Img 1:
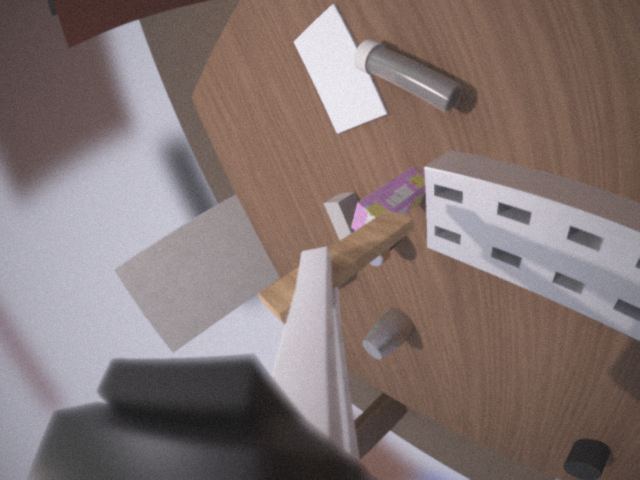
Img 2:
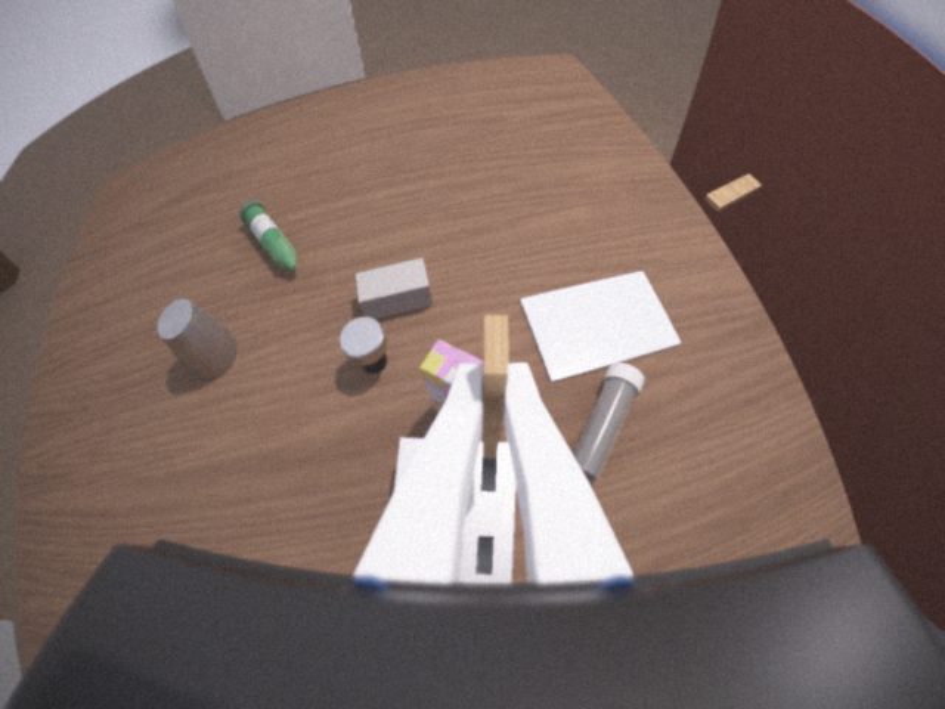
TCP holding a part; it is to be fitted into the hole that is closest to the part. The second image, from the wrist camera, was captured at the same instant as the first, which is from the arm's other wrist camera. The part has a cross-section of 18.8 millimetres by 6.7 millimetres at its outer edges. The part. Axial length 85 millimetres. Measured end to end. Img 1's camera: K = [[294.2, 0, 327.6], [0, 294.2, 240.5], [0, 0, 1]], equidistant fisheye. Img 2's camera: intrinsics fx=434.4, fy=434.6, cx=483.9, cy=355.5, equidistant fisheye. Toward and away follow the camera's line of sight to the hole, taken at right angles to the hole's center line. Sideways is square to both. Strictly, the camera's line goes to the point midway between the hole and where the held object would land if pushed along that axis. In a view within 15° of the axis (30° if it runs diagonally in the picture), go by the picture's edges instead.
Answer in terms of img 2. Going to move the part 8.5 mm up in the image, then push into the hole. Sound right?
Not yet. That move goes the wrong way. Roll the part 2° clockwise, as seen from its rear end. Move the part 8.5 mm down in the image. Then guide it straight in.
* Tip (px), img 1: [400, 219]
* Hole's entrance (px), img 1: [448, 193]
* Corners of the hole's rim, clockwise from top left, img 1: [433, 183], [462, 191], [462, 204], [434, 195]
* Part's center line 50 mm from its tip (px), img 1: [332, 266]
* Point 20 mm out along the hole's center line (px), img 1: [431, 207]
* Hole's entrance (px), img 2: [489, 473]
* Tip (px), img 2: [489, 437]
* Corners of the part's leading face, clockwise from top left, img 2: [482, 418], [496, 418], [497, 457], [482, 457]
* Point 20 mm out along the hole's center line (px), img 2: [488, 465]
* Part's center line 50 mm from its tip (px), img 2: [492, 393]
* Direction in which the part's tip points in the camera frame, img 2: [-0.01, 0.47, 0.88]
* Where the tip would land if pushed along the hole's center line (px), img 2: [490, 457]
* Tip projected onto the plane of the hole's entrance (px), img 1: [436, 190]
